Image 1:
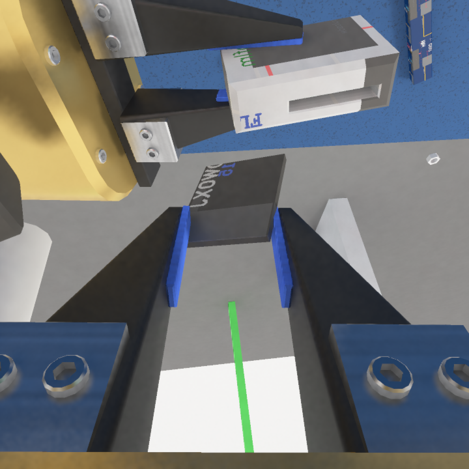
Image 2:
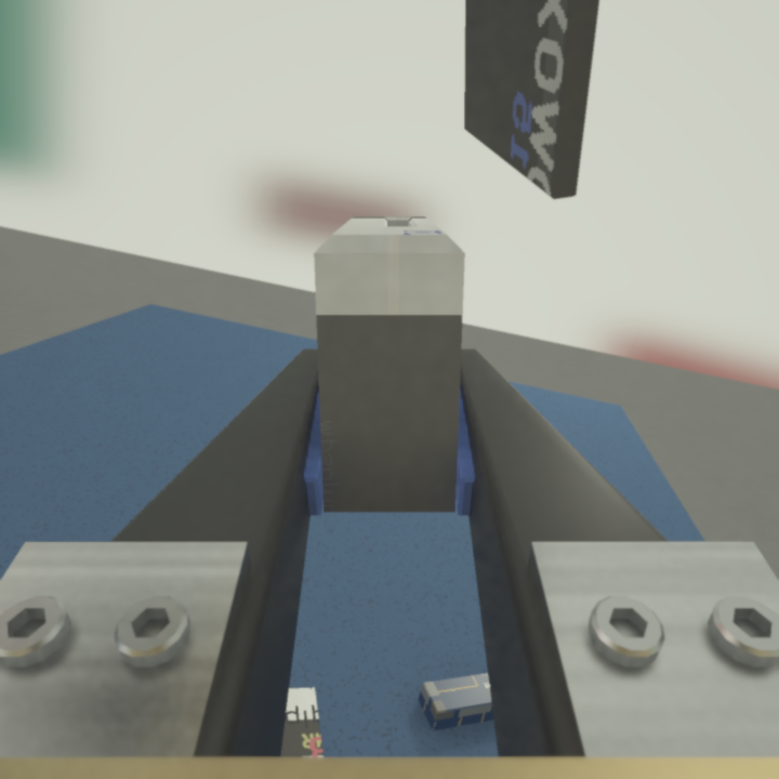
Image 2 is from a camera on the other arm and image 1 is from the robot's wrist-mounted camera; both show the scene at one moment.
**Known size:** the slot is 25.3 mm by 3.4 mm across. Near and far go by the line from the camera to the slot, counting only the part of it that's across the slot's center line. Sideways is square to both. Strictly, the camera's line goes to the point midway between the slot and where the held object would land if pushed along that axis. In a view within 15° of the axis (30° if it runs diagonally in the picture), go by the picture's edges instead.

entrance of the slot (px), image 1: (334, 99)
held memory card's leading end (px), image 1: (245, 162)
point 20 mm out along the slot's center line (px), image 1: (358, 139)
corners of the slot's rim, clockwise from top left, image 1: (289, 101), (380, 85), (377, 97), (289, 113)
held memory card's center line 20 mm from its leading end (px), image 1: (229, 208)
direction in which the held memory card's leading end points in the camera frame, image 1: [0.21, -0.71, 0.68]
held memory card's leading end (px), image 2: (511, 158)
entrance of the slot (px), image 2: (399, 221)
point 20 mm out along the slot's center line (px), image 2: (399, 67)
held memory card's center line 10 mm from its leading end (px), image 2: (517, 43)
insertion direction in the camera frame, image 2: [0.00, 0.95, 0.31]
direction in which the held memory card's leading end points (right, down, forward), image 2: [0.06, 0.80, 0.60]
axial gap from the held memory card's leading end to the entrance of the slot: 0.0073 m
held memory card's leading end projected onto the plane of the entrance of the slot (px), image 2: (506, 235)
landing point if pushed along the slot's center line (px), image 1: (241, 148)

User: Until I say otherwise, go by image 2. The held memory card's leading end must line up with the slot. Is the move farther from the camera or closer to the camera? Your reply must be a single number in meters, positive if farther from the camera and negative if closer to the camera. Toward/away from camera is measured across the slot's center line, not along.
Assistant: 0.0264

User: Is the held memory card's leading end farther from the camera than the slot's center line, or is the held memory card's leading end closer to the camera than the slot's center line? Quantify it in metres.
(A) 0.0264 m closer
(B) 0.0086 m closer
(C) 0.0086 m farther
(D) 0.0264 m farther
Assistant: A

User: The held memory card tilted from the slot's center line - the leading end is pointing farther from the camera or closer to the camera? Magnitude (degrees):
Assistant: 18.9° farther

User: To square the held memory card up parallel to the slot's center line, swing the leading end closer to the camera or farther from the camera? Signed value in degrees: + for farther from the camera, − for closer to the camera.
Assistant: -18.9

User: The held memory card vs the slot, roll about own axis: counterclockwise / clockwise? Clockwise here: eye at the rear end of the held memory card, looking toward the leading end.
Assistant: counterclockwise

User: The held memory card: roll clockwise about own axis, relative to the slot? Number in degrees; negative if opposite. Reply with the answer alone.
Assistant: -11.4

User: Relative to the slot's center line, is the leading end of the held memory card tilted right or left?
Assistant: right

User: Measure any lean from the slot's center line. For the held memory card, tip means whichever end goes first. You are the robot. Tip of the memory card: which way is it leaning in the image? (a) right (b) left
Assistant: a

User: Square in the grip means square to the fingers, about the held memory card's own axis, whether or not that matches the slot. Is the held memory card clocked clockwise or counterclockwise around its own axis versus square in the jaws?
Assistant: counterclockwise

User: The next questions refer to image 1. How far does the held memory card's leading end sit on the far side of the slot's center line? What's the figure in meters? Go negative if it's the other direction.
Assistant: 0.0019

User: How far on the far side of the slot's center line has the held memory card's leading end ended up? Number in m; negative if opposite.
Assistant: 0.0019
